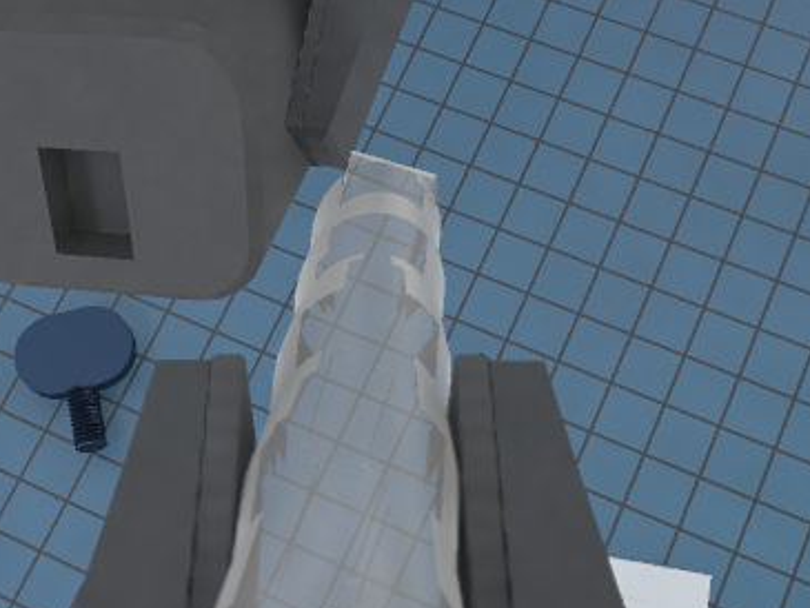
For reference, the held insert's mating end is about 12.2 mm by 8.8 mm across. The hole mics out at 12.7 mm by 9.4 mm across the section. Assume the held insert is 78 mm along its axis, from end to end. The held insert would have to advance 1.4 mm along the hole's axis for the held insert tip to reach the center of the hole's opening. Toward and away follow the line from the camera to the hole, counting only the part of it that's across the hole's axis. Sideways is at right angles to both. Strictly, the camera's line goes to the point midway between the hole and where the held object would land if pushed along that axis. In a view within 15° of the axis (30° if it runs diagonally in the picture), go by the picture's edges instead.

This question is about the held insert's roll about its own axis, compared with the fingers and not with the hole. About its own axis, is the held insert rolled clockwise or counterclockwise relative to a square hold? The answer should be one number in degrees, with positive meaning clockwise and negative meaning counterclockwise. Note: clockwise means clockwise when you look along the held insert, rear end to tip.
15

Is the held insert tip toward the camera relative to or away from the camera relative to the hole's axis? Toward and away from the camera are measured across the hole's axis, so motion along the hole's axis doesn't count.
Toward

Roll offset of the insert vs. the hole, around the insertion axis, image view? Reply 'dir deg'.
cw 15

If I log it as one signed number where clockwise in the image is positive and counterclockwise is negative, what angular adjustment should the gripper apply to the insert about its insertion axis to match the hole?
-15°

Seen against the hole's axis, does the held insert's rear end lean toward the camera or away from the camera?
Toward

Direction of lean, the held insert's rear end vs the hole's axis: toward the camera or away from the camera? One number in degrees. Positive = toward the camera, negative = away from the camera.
10

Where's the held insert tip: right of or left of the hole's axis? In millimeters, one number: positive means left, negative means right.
-26.8

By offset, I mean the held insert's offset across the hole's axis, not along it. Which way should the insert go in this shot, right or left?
It should go left.

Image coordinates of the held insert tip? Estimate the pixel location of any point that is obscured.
[377, 217]

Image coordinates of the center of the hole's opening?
[86, 205]

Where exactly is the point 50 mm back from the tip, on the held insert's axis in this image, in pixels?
[353, 465]

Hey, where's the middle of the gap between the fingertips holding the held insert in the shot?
[349, 427]

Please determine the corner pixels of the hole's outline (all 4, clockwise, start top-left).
[36, 146], [119, 152], [134, 260], [56, 254]

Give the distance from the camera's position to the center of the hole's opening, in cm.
12.1 cm

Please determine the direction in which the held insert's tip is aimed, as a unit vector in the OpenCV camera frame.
[0.08, -0.50, 0.86]

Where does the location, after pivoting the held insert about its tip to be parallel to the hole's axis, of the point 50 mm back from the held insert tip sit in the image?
[267, 541]

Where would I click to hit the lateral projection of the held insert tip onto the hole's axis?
[82, 210]

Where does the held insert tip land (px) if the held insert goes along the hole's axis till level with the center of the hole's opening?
[379, 212]

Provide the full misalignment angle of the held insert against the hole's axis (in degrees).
10°
